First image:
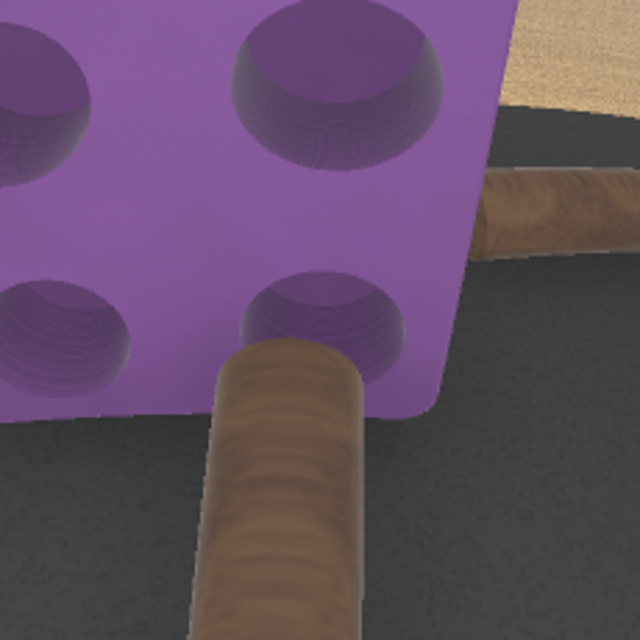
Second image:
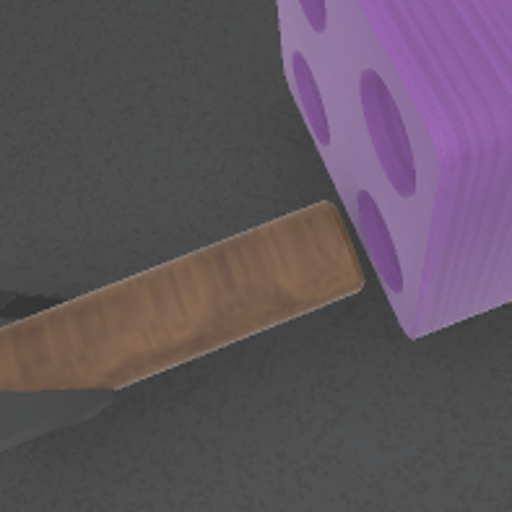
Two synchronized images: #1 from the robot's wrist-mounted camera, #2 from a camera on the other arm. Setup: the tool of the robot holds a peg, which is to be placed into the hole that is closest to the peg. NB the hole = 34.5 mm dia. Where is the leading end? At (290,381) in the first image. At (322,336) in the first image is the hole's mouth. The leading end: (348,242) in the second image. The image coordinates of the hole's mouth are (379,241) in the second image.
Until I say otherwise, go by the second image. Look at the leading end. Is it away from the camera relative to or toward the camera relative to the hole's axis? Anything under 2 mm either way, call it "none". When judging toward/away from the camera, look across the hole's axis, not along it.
away
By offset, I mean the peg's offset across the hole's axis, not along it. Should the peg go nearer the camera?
Yes
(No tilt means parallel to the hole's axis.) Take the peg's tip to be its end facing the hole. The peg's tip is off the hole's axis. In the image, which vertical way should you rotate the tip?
Down
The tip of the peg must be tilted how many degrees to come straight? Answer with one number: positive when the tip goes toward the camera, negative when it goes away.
-6°
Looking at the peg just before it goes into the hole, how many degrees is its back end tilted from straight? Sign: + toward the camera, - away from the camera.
-6°
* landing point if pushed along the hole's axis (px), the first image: (291,359)
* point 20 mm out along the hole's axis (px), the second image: (317,264)
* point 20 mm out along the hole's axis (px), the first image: (322,398)
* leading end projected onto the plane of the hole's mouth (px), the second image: (370,234)
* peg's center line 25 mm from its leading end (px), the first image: (284,474)
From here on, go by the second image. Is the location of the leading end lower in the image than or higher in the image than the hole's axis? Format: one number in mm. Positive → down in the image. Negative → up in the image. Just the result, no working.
-2.9
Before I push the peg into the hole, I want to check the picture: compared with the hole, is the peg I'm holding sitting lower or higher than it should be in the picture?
higher
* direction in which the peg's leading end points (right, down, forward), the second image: [0.93, -0.37, 0.09]
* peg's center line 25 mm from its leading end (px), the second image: (273,272)
